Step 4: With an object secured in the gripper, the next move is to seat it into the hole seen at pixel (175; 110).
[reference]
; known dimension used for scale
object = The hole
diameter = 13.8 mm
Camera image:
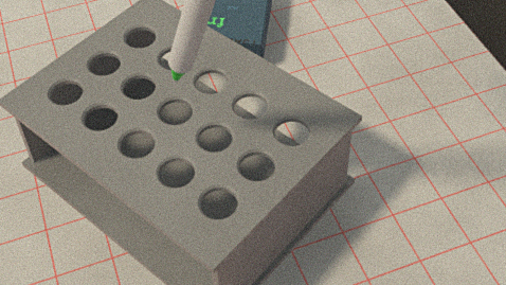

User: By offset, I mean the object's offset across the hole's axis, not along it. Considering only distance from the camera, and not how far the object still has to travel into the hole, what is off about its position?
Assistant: It is too close to the camera

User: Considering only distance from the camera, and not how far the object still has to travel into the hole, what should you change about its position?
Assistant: Move it farther from the camera

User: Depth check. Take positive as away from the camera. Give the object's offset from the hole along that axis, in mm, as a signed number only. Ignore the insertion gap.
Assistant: -15.2

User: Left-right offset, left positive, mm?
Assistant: -1.1 mm

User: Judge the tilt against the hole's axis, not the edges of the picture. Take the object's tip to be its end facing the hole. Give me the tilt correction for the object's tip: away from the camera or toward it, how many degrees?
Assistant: Toward the camera, 15.2°

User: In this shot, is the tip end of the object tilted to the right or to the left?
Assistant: It's tilted to the left.

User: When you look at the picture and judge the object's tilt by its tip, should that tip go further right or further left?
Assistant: The tip should go further right.
